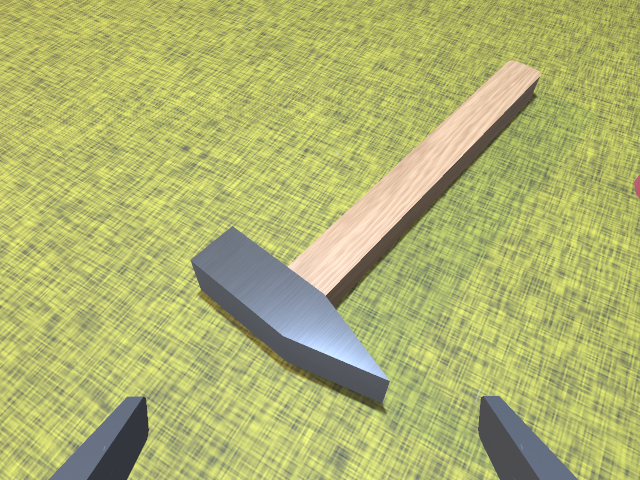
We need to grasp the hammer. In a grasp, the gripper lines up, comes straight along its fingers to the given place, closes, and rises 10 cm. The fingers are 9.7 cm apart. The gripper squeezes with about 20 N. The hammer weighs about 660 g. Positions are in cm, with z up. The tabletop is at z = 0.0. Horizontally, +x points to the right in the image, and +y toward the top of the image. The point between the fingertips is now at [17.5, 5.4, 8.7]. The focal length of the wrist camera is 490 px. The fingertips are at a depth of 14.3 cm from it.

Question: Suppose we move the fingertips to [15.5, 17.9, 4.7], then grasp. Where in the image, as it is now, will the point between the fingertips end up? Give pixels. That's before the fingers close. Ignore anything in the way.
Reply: [277, 190]

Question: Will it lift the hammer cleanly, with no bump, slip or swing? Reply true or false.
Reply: false
